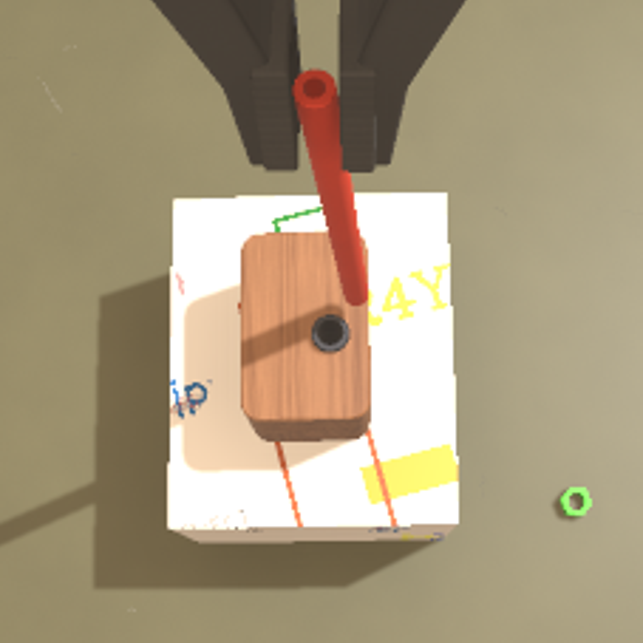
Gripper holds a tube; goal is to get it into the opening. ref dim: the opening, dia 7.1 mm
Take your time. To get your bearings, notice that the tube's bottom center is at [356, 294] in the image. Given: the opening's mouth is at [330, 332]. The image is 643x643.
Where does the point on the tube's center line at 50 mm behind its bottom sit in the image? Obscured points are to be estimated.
[344, 236]
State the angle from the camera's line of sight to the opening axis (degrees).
14.9°
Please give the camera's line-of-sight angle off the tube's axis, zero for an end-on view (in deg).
14.6°
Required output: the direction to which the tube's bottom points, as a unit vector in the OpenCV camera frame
[0.08, 0.11, 0.99]
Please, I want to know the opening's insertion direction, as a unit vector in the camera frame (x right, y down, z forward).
[0.03, 0.15, 0.99]
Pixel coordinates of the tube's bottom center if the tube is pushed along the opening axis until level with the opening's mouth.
[356, 303]
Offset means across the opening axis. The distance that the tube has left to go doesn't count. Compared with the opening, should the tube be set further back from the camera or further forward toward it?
Further forward
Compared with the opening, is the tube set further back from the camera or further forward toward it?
Further back
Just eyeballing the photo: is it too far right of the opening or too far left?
It's too far right.
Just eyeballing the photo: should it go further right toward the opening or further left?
It should go further left.
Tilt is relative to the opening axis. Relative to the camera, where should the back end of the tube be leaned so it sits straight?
Away from the camera
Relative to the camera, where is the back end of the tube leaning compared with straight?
Toward the camera
